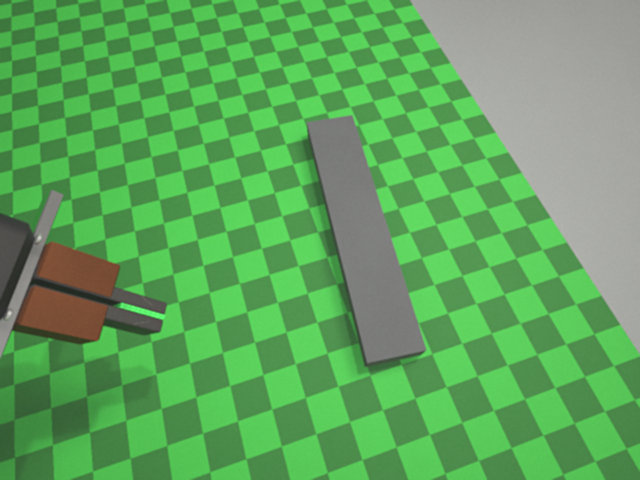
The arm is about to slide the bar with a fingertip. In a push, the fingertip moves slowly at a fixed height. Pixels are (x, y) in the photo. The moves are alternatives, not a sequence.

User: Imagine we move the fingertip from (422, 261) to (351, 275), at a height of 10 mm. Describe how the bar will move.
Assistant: It slides, and turns clockwise by about 25° (seen from above).

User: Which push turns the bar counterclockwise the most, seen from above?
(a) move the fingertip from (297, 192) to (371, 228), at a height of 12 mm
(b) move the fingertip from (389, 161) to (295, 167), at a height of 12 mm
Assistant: (b)

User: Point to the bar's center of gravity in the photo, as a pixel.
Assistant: (357, 226)
